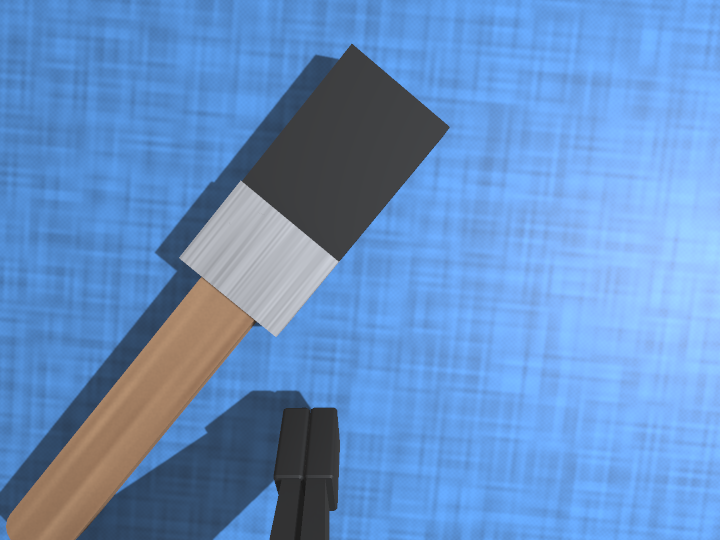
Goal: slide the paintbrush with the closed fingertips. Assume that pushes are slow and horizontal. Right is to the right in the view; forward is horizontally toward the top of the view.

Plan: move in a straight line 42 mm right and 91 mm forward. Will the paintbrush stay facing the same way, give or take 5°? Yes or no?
Yes
